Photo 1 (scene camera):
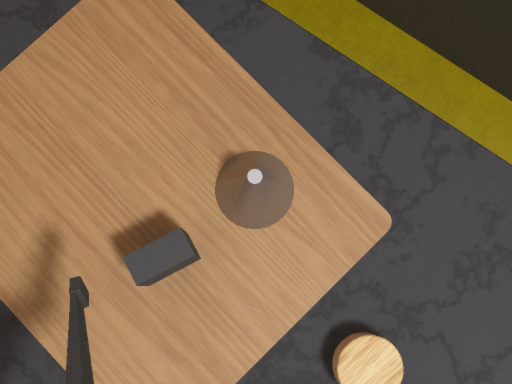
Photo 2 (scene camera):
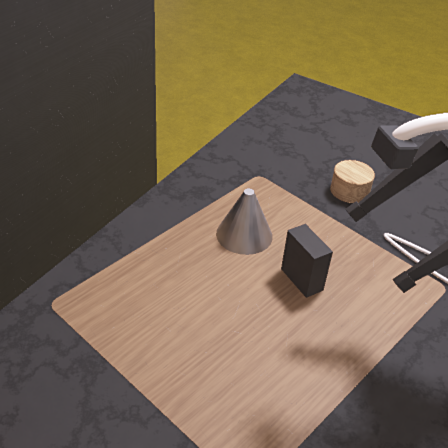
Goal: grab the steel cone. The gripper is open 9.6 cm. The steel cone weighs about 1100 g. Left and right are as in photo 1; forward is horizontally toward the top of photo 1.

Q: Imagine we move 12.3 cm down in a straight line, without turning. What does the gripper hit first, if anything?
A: Nothing
